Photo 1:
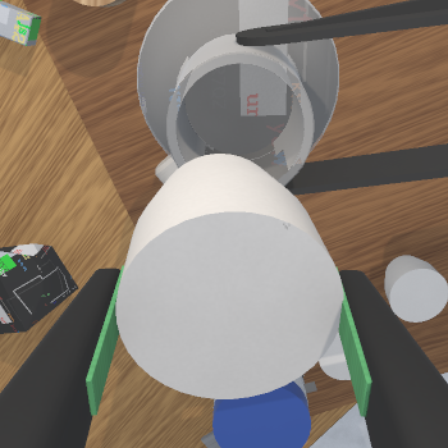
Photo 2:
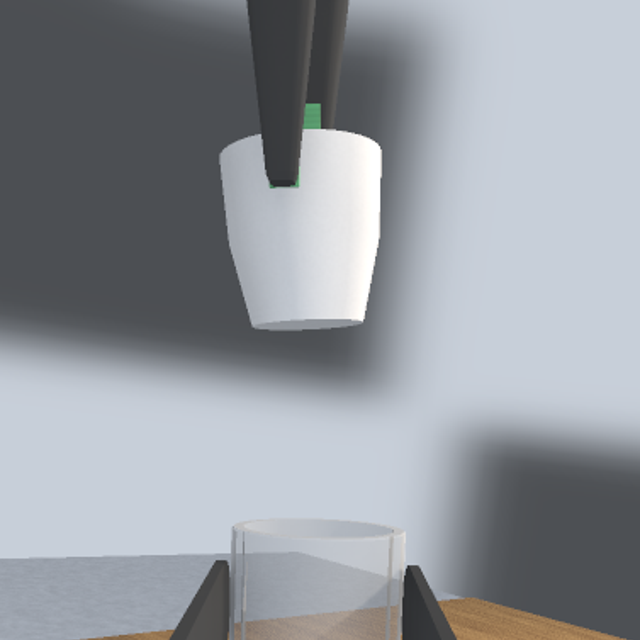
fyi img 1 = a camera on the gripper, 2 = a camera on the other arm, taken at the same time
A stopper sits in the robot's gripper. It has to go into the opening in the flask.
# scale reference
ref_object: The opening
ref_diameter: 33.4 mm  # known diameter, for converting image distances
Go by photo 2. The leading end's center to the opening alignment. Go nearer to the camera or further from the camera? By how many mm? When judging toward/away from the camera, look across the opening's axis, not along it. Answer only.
5 mm nearer
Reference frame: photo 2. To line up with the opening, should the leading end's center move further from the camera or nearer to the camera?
Nearer
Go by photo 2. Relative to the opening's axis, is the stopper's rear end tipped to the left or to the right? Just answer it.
Left
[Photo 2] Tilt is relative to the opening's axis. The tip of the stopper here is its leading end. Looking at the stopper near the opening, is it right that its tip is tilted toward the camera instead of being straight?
No
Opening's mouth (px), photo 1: [240, 131]
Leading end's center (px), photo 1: [219, 213]
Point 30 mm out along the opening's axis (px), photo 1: [241, 167]
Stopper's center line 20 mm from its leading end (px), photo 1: [225, 264]
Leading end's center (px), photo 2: [307, 324]
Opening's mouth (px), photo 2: [318, 527]
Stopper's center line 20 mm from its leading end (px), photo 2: [303, 231]
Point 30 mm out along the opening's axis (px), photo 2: [323, 391]
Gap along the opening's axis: 45 mm
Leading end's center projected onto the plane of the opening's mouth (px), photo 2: [301, 524]
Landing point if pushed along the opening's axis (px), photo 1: [222, 148]
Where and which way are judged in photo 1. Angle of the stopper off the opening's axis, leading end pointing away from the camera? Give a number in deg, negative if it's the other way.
-4
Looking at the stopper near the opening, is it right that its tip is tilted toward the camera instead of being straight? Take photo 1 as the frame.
Yes
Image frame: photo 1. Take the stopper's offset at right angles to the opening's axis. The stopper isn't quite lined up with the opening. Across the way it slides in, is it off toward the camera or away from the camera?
away
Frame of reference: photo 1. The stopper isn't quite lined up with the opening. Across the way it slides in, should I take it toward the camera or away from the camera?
toward
